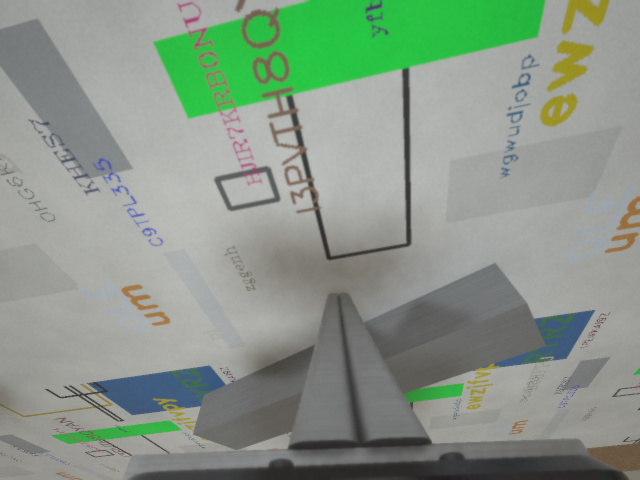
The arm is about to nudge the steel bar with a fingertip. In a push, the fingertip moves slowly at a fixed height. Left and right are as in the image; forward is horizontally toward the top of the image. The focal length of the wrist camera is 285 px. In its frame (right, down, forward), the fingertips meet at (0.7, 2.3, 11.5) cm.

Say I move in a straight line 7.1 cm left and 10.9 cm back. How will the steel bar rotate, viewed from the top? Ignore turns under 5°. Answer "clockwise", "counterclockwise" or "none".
counterclockwise

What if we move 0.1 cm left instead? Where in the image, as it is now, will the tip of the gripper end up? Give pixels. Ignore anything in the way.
(335, 295)

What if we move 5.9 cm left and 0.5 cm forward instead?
(188, 290)
